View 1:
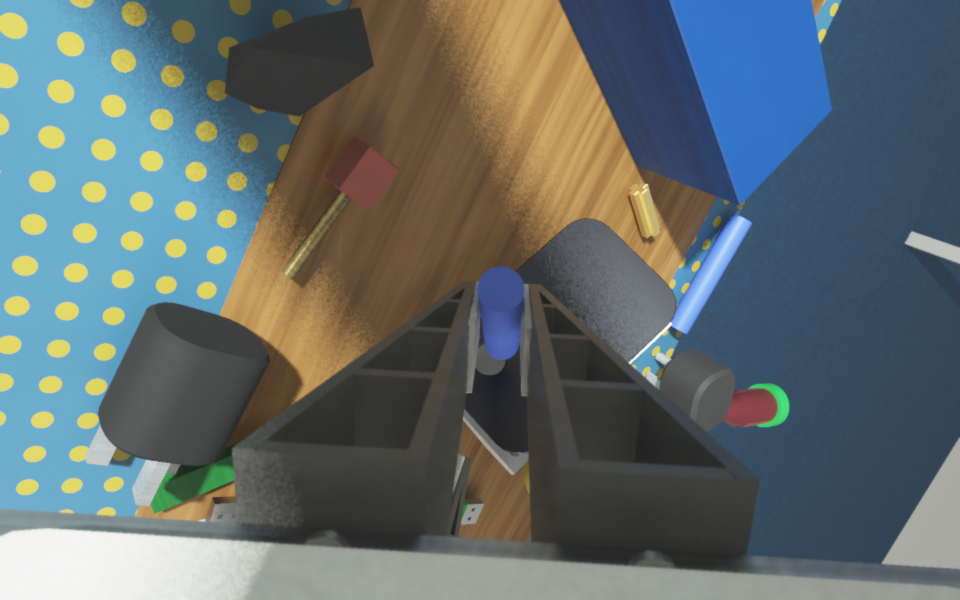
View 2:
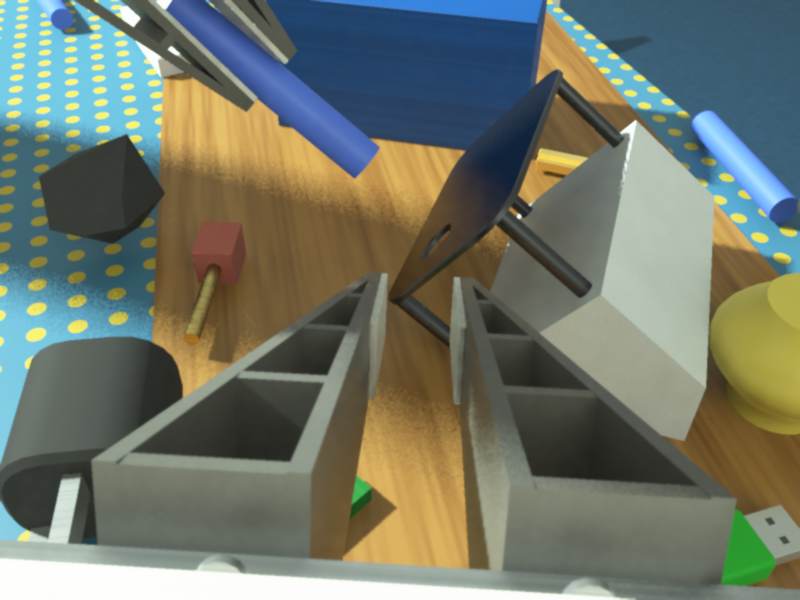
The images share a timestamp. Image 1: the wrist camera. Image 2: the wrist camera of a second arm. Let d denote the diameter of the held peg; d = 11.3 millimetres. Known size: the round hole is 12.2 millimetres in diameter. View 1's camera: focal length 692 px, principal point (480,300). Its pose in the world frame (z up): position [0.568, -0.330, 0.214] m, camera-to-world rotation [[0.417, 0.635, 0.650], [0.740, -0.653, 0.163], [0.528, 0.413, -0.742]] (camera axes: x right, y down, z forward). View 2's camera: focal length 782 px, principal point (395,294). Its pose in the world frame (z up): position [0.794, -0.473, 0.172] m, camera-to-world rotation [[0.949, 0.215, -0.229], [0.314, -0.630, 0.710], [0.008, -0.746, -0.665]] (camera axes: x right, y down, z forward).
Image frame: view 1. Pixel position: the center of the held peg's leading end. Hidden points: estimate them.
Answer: (501,342)
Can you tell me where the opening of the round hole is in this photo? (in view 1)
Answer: (489,358)
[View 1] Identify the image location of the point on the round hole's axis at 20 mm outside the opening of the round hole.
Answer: (489,348)
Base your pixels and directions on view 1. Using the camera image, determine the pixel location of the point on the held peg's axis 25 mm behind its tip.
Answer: (501,326)
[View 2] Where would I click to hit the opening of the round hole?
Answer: (436,241)
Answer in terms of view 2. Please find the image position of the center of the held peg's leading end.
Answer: (366,162)
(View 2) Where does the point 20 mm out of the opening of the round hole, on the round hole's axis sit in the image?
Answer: (383,196)
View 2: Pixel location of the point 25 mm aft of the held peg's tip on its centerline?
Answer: (295,103)
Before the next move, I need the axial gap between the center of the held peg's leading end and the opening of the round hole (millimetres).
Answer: 29.4
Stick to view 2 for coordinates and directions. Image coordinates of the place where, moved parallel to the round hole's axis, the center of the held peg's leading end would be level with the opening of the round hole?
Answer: (444,230)
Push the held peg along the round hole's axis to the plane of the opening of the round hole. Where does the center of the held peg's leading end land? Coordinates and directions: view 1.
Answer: (500,358)
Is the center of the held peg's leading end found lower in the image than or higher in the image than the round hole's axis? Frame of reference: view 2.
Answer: Higher
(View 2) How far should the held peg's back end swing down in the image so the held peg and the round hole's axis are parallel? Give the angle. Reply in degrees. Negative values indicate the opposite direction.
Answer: -1
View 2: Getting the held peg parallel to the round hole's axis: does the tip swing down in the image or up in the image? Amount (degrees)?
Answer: 1° down
